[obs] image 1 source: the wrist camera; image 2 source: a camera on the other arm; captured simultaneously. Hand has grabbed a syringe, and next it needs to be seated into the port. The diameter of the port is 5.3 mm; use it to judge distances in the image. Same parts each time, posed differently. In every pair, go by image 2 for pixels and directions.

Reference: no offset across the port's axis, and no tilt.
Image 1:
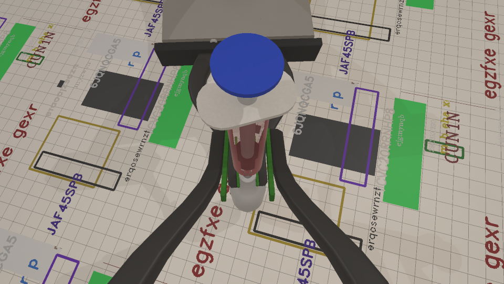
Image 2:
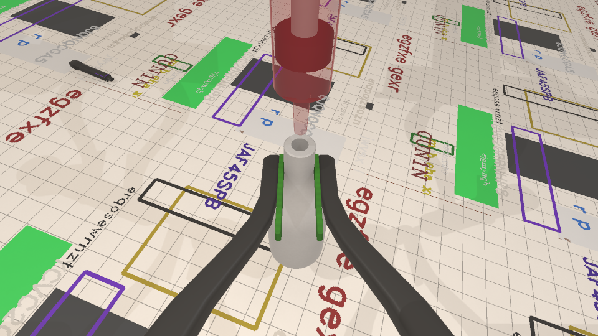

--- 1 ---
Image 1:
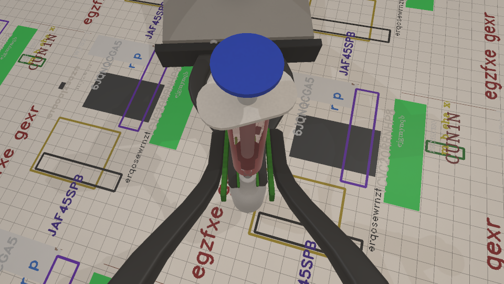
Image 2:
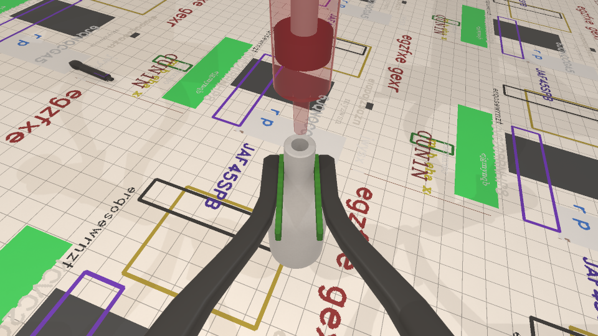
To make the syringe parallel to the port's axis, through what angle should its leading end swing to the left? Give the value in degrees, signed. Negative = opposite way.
0.2
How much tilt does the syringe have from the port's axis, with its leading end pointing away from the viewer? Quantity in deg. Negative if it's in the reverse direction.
-0.5
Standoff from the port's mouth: 6.1 mm

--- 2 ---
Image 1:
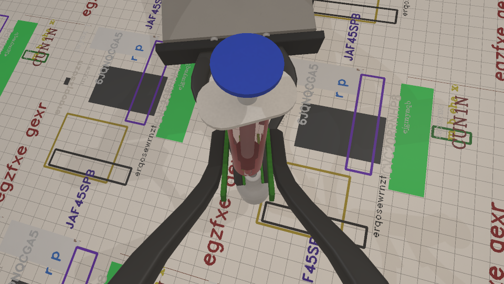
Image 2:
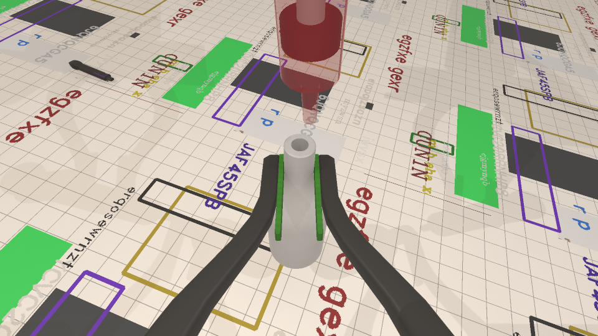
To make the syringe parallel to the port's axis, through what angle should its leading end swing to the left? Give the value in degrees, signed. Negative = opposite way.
2.4
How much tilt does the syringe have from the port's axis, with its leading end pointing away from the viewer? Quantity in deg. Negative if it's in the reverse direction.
4.0
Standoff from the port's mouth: 9.8 mm
